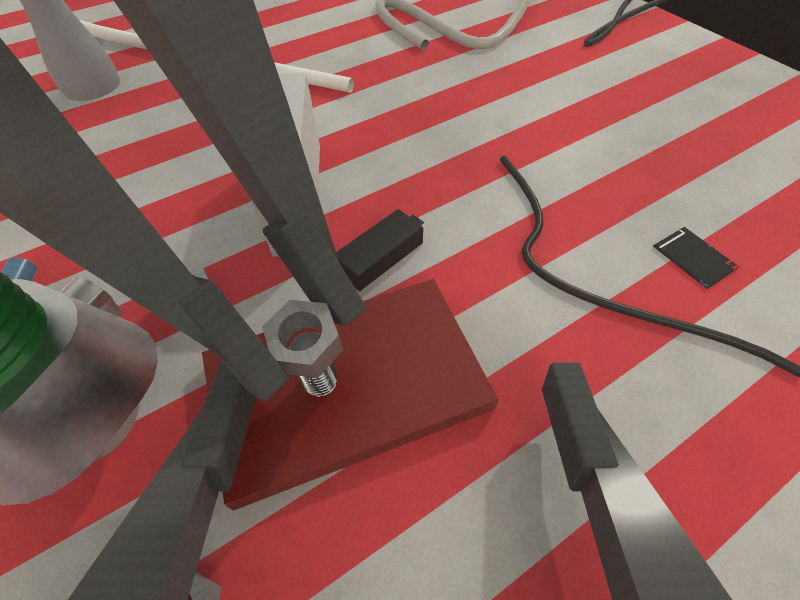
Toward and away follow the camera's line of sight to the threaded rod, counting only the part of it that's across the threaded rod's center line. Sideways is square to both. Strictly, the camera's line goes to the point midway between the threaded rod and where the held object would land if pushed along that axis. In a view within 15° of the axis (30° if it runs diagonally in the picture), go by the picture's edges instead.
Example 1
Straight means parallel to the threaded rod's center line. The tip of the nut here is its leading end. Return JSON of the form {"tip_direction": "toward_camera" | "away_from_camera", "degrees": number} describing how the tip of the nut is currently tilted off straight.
{"tip_direction": "away_from_camera", "degrees": 4}
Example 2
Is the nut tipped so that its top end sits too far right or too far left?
left
